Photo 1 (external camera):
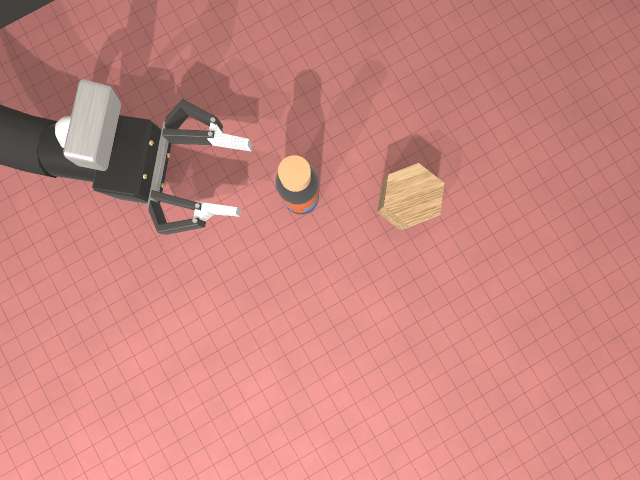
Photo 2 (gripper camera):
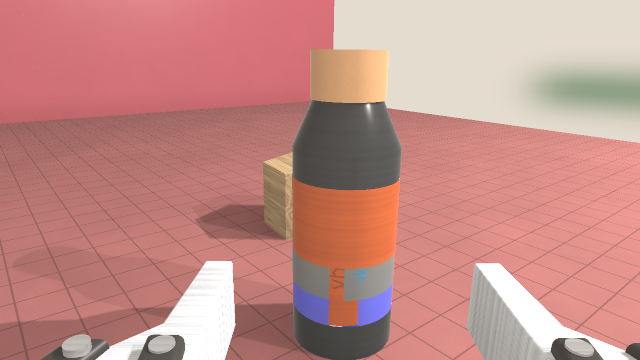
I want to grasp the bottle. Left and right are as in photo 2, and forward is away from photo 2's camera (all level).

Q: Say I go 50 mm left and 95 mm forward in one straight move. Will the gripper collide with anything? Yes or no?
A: Yes
